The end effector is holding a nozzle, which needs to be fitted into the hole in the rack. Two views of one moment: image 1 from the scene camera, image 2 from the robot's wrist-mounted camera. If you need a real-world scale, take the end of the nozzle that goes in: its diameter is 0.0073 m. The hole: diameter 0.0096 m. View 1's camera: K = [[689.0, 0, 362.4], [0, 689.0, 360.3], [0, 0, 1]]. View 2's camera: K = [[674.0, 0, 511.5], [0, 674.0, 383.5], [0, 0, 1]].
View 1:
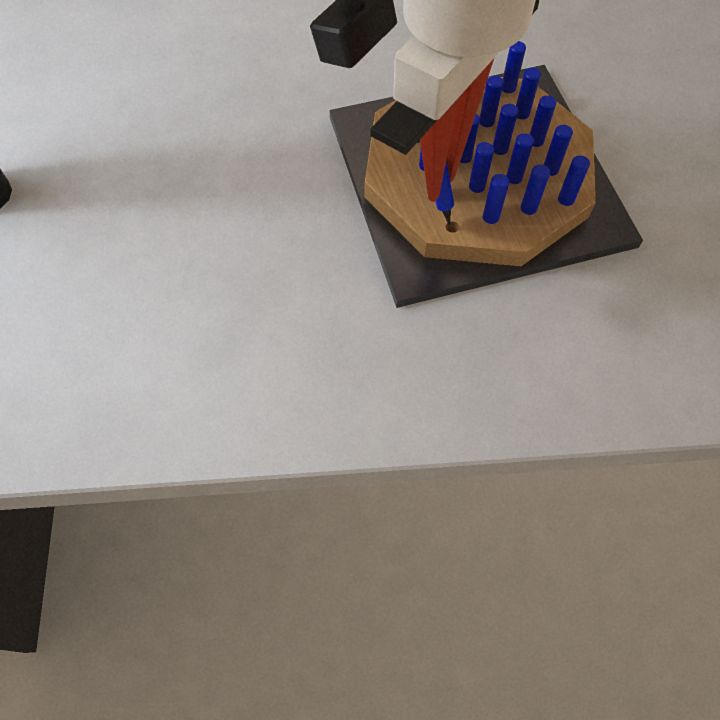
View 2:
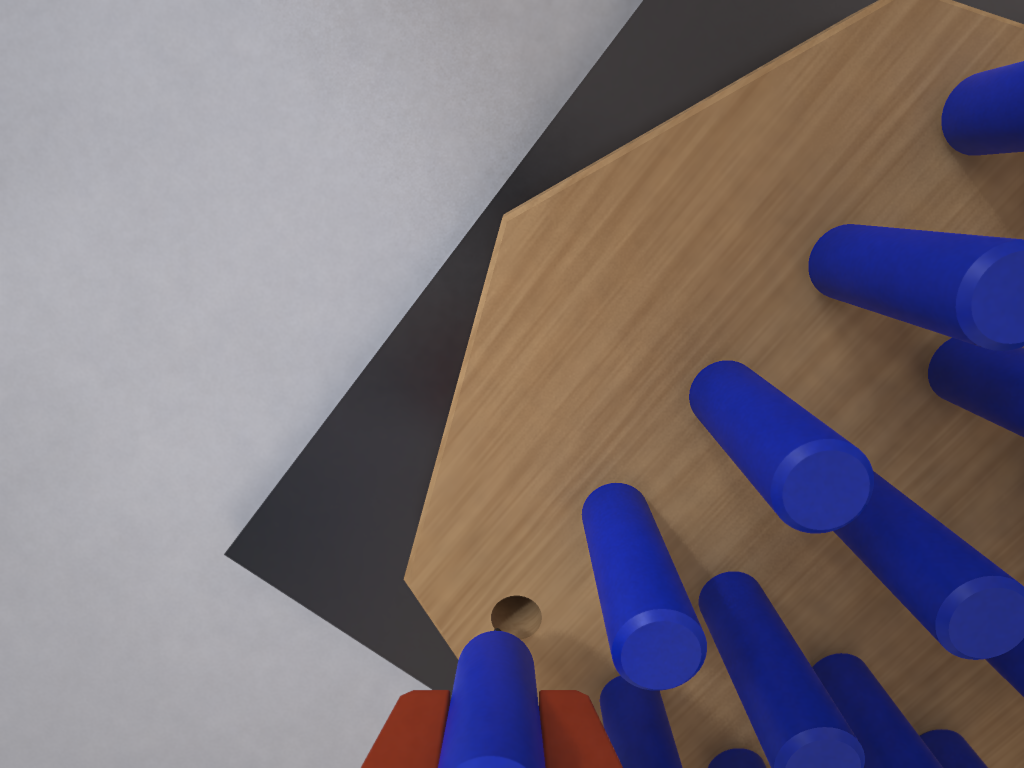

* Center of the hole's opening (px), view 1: (452, 227)
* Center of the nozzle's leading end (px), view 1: (449, 224)
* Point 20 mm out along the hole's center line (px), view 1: (455, 208)
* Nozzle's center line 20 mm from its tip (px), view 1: (444, 202)
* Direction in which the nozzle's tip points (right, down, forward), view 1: [0.25, 0.58, 0.77]
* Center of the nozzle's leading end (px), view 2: (497, 632)
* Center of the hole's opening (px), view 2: (516, 617)
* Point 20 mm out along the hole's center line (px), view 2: (517, 693)
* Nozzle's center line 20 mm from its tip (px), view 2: (495, 676)
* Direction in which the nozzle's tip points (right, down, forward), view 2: [-0.01, 0.03, 1.00]
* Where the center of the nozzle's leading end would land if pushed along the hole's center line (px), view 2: (498, 612)
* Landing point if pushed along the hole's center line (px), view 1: (448, 229)
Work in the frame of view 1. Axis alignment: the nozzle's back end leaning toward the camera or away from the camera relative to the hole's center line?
Away
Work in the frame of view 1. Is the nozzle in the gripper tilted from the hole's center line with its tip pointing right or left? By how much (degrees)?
Right, 16 degrees
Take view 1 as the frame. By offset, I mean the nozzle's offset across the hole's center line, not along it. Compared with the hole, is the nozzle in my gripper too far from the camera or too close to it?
It's too close to the camera.
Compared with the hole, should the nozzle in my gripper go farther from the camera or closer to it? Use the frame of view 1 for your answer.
It should go farther from the camera.
